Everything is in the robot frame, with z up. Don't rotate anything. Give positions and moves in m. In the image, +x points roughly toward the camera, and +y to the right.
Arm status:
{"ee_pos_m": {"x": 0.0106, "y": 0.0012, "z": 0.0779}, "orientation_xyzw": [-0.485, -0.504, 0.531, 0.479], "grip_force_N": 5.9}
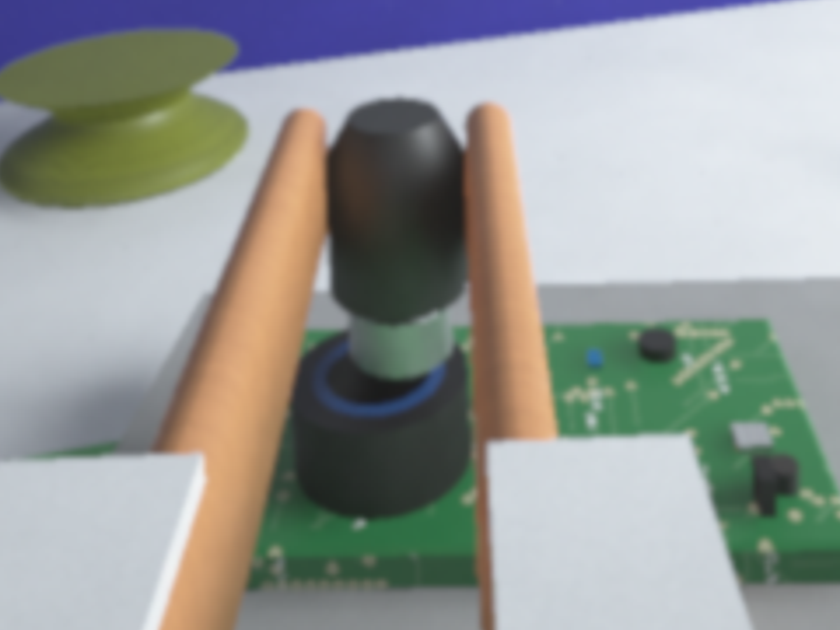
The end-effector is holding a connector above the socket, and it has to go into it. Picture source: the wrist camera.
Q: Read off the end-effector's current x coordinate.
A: 0.0106 m
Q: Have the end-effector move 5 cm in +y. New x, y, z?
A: {"x": 0.0106, "y": 0.0512, "z": 0.0779}
